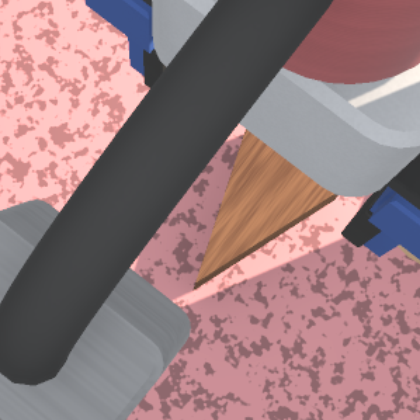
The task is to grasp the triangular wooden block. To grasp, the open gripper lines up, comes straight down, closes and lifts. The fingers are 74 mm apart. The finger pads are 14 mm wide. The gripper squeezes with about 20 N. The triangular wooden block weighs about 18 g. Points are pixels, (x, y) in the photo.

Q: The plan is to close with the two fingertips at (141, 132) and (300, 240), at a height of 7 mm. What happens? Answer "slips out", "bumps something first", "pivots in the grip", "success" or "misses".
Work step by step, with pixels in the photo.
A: Way in: clear.
The fingers overlap it by 15 mm from their tips.
Width at the pads: 32 mm
Once gripped, the pads press on it about 20° from head-on.
Weight: about 18 g
Center of mass: (261, 200), 3 mm horizontally from the middle of where it's gripped
The pads can hold that.
Answer: success
